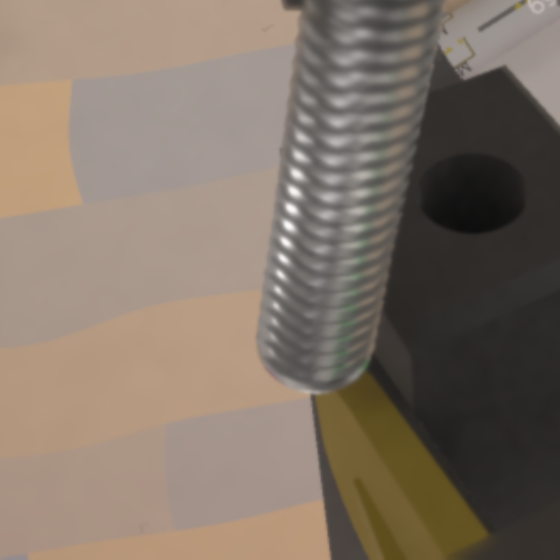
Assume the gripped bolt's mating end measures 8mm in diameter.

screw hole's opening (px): [472, 192]
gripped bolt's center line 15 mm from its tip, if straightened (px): [294, 186]
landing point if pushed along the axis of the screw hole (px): [314, 354]
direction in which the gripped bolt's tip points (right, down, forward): [-0.15, 0.81, 0.57]
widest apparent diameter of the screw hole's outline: 111 px
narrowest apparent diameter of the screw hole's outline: 80 px

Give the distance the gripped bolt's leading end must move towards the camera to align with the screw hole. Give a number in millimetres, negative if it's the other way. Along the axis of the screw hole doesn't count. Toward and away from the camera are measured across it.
-14.1

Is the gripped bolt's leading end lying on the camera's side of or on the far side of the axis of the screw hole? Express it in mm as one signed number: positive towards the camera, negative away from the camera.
14.1
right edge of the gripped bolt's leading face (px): [370, 350]
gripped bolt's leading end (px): [313, 347]
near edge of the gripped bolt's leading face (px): [313, 395]

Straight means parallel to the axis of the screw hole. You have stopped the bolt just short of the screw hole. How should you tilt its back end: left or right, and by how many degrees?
Left, 11°

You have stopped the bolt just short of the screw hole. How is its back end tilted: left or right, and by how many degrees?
Right, 11°
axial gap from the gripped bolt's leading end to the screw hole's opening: 0.8 mm
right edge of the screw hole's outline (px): [527, 188]
